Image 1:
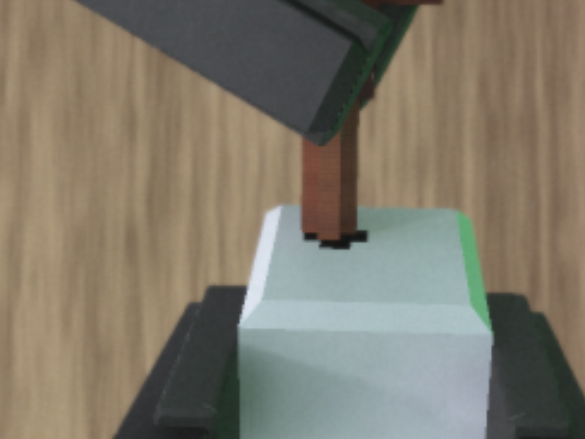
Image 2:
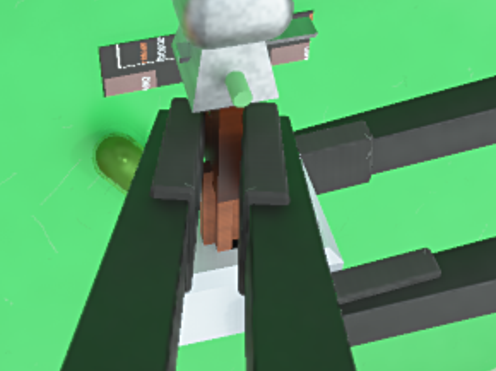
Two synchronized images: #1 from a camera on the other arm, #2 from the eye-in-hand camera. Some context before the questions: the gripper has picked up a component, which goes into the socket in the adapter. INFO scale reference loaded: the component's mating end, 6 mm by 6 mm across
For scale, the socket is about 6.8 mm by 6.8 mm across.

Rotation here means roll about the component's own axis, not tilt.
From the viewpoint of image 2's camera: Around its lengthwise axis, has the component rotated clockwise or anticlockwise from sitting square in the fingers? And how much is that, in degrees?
17 degrees anticlockwise
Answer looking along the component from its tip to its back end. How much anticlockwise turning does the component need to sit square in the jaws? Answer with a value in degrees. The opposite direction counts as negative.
17
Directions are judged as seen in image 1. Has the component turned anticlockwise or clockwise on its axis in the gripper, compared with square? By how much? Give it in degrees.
17 degrees anticlockwise
